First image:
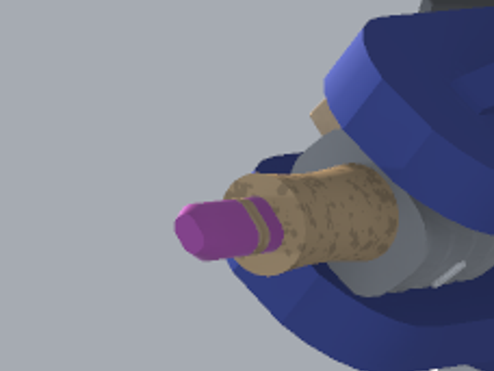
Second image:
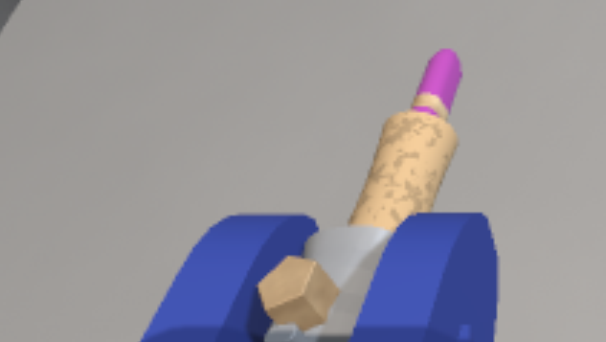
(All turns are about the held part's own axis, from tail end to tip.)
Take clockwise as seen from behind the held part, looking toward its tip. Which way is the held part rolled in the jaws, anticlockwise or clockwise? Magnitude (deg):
12.9 degrees anticlockwise
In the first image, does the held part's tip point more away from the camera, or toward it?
Toward
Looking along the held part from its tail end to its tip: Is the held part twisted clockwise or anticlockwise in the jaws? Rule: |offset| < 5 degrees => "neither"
Anticlockwise
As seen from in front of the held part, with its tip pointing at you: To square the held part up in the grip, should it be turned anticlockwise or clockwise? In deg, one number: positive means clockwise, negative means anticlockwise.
-12.9
